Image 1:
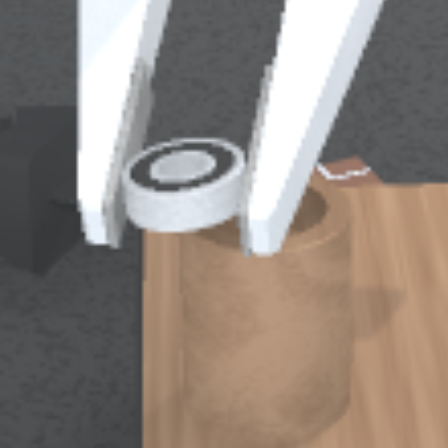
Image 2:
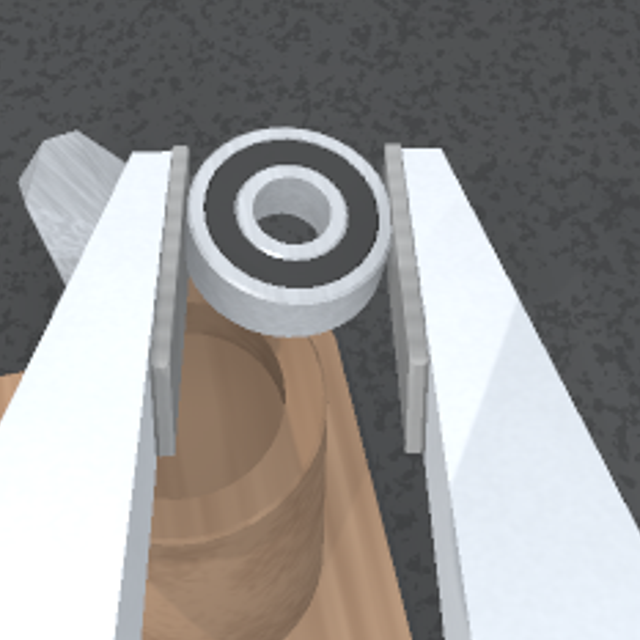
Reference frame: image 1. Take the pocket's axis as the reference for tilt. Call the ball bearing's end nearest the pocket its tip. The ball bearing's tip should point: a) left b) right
a
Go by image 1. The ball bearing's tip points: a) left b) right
b
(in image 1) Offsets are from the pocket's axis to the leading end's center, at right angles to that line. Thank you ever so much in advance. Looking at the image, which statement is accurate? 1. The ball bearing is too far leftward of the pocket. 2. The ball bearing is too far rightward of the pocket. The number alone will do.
1
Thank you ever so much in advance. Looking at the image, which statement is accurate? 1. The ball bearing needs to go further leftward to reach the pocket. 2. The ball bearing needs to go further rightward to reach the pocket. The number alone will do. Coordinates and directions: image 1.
2
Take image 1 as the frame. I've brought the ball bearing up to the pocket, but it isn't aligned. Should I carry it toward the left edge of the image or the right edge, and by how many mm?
The right edge, 11.8 mm
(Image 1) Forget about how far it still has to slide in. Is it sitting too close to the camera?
Yes
